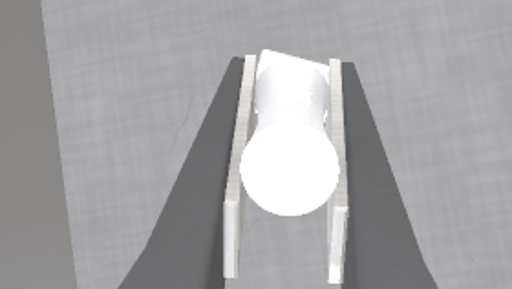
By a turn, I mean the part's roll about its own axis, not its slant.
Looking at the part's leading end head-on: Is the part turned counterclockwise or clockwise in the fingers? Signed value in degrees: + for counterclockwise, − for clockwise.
+12
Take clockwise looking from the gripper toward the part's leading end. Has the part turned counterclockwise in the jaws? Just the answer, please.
No
